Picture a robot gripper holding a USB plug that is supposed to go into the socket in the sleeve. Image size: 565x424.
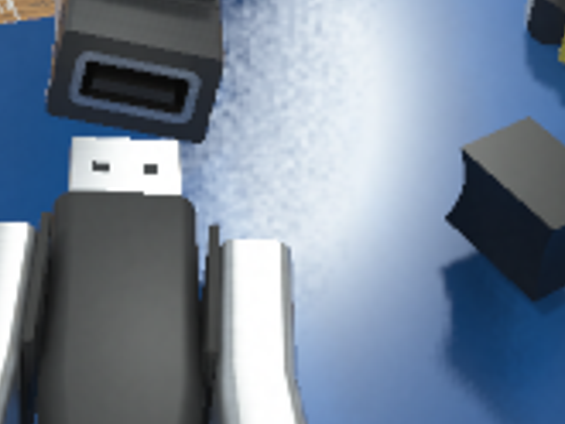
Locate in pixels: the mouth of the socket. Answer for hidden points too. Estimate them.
(134, 87)

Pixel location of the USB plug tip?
(124, 154)

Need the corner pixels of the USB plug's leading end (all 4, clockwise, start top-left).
(71, 135), (180, 140), (177, 174), (69, 169)

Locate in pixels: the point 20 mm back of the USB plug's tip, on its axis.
(122, 270)

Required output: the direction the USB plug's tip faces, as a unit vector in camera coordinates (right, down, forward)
[-0.05, -0.41, 0.91]

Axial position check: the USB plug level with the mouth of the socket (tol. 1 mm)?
No

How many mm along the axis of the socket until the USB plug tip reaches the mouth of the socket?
8.4 mm

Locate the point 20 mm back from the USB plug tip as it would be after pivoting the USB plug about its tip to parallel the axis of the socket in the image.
(119, 261)

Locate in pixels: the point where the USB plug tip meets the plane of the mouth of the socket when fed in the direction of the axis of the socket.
(127, 116)

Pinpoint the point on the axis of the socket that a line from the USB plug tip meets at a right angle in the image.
(132, 125)

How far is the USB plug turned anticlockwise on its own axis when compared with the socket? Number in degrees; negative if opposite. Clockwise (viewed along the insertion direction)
8

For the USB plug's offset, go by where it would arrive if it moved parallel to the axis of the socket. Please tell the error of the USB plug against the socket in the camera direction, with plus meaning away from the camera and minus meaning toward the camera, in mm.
+3.8 mm

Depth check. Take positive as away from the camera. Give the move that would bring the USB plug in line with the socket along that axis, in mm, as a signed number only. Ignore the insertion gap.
-3.8

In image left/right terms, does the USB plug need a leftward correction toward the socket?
No

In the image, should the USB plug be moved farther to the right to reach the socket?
Yes

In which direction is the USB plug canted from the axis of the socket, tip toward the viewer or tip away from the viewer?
Toward

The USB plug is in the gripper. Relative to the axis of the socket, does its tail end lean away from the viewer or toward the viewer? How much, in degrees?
3° away

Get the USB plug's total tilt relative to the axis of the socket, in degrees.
3

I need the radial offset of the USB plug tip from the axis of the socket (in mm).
3.8
